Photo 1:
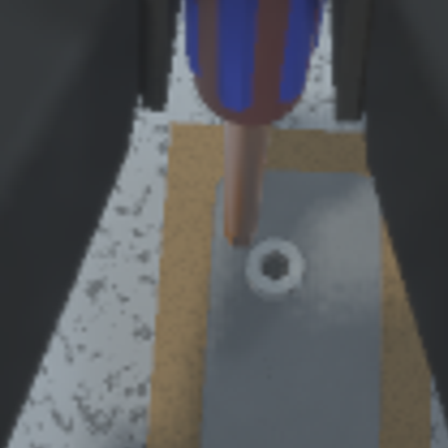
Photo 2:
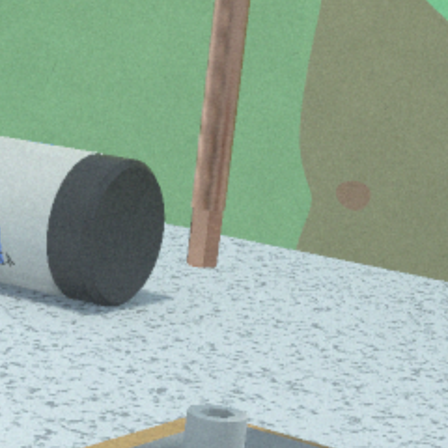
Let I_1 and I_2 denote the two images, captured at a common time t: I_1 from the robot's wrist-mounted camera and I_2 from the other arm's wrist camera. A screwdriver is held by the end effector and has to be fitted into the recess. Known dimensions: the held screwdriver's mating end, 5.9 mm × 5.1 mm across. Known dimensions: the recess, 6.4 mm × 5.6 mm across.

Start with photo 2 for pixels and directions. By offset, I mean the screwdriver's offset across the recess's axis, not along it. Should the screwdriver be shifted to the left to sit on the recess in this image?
No
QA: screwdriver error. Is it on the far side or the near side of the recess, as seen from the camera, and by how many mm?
Far side, 3.7 mm
